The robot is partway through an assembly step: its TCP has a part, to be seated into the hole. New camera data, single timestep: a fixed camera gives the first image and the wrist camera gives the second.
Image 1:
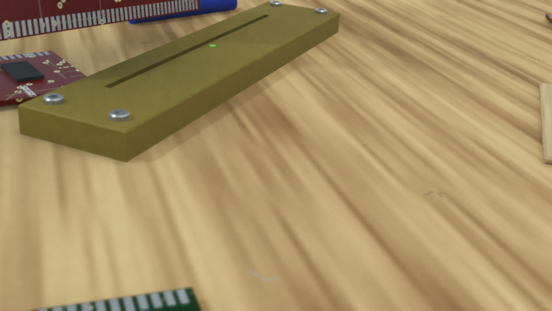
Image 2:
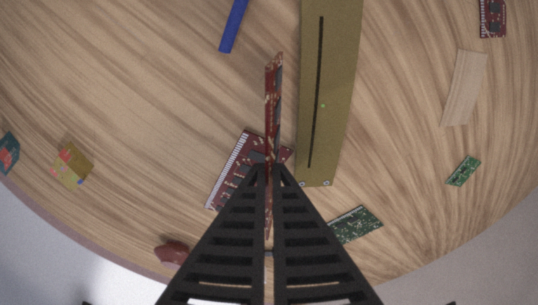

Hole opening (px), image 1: (201, 44)
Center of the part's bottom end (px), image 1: (111, 23)
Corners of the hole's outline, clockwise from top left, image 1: (108, 84), (262, 15), (267, 16), (114, 85)
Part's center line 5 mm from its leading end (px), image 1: (109, 5)
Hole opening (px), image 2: (315, 105)
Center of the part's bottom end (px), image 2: (278, 138)
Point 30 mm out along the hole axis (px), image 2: (328, 139)
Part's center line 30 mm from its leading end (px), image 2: (268, 174)
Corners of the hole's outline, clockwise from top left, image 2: (319, 20), (323, 20), (310, 165), (307, 165)
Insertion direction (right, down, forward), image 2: [0.00, -0.65, 0.76]
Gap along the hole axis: 6.4 mm
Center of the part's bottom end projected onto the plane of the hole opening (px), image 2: (278, 131)
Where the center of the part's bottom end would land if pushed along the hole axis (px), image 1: (111, 45)
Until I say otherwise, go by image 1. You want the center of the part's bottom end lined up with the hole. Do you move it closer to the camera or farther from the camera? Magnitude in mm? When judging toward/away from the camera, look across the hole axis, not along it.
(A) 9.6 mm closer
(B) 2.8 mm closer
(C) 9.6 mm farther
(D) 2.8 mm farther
D
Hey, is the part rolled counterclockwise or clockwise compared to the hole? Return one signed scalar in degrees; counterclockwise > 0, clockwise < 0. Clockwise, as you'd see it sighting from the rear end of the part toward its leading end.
-2
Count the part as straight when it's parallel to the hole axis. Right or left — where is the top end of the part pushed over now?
It is pushed over to the left.
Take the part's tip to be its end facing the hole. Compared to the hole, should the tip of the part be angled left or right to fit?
Left.
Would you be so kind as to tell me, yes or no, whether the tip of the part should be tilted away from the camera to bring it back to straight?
Yes
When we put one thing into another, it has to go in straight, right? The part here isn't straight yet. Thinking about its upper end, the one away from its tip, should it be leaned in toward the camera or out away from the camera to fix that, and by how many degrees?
In toward the camera, 10 degrees.
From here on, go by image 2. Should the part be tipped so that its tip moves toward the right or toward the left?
Its tip should move toward the left.
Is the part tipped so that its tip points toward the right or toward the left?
Its tip points toward the right.
